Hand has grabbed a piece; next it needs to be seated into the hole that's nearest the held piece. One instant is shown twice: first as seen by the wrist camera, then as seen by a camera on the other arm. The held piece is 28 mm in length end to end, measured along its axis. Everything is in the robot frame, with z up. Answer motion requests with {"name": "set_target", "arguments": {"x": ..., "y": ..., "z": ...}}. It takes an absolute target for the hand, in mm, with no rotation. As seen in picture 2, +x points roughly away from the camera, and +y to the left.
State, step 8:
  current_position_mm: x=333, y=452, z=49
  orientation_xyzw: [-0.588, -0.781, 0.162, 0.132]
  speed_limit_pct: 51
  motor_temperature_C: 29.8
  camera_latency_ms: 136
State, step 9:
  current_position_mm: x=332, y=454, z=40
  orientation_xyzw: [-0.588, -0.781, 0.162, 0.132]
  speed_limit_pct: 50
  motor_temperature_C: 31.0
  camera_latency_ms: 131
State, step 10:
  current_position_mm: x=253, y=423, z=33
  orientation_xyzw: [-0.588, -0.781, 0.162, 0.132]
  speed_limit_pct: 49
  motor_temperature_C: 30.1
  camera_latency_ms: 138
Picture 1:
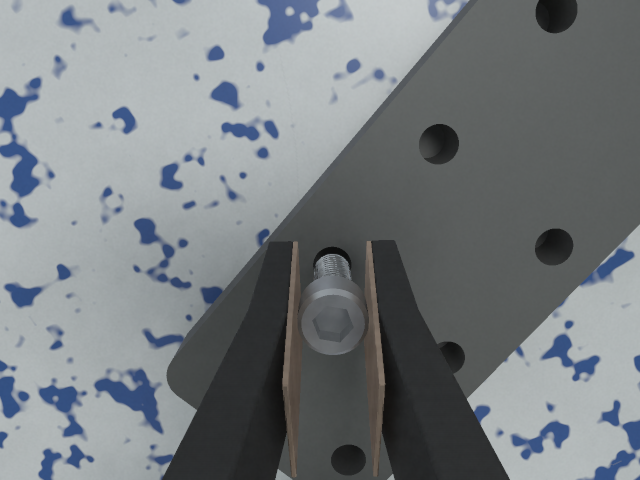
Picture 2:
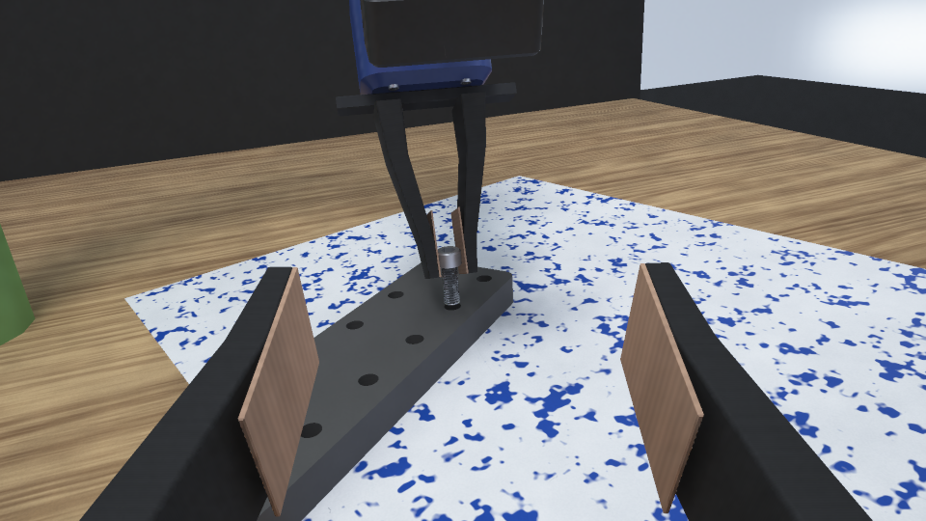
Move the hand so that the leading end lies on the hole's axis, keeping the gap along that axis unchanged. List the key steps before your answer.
Now at x=253, y=423, z=33
Move by x=-1, y=0, z=0
x: 253 - 1 = 252
y: 423 + 0 = 423
z: 33 + 0 = 33
Answer: {"name": "set_target", "arguments": {"x": 252, "y": 423, "z": 33}}
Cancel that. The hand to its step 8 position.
{"name": "set_target", "arguments": {"x": 333, "y": 452, "z": 49}}
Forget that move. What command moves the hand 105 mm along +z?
{"name": "set_target", "arguments": {"x": 253, "y": 423, "z": 138}}
